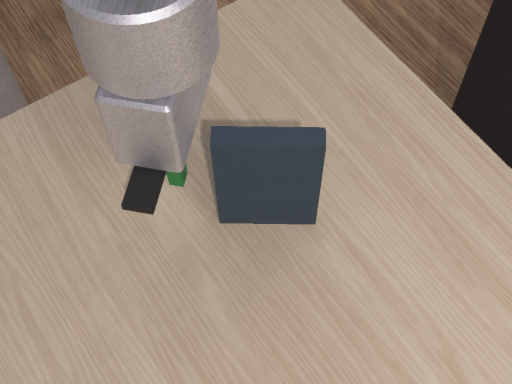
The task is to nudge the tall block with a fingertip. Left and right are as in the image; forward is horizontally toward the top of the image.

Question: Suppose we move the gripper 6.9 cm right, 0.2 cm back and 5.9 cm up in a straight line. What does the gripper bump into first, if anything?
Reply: The tall block
